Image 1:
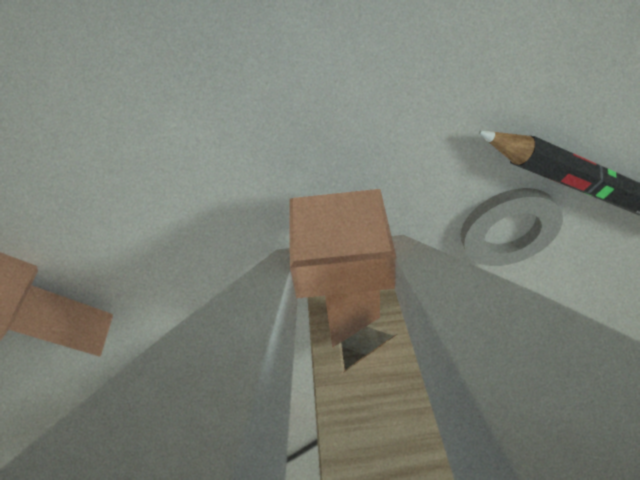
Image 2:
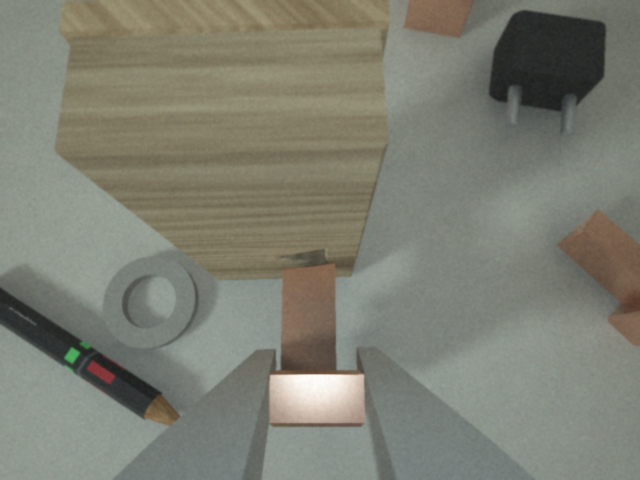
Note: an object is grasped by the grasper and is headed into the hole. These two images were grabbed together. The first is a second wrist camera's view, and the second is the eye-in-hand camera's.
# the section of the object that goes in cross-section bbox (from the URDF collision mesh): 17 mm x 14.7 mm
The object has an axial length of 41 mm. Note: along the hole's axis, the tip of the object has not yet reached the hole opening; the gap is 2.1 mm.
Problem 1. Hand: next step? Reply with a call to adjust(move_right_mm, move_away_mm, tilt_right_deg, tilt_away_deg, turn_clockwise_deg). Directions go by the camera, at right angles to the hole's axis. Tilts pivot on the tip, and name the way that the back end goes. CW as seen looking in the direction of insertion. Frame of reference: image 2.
adjust(-2.8, -4.9, 1, 0, -1)
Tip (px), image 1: (346, 321)
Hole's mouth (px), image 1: (358, 338)
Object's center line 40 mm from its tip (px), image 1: (338, 224)
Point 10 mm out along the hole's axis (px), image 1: (356, 319)
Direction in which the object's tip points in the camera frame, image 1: [0.09, 0.69, 0.71]
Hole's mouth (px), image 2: (306, 257)
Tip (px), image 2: (316, 269)
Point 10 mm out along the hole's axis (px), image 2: (307, 293)
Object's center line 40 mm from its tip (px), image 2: (316, 418)
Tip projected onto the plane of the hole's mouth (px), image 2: (316, 261)
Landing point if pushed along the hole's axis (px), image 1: (347, 325)
